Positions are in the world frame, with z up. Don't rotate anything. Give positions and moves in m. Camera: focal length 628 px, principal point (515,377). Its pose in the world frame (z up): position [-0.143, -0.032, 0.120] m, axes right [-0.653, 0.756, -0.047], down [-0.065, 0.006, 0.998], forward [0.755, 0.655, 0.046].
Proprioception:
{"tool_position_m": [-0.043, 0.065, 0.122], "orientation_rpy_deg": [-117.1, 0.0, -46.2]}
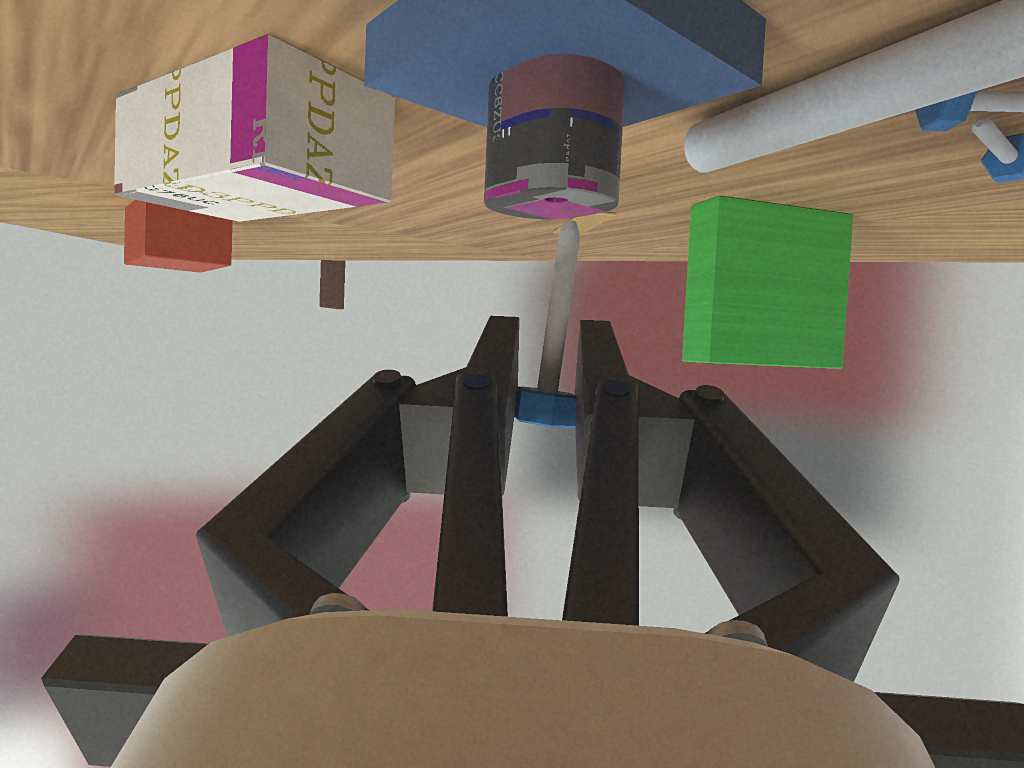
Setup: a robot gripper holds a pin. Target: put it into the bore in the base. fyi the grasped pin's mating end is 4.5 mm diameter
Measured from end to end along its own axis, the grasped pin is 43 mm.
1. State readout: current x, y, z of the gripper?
[-0.043, 0.065, 0.122]
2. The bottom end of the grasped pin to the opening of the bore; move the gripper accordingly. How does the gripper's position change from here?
[0.004, -0.001, -0.005]
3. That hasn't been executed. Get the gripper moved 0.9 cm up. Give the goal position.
[-0.043, 0.065, 0.131]
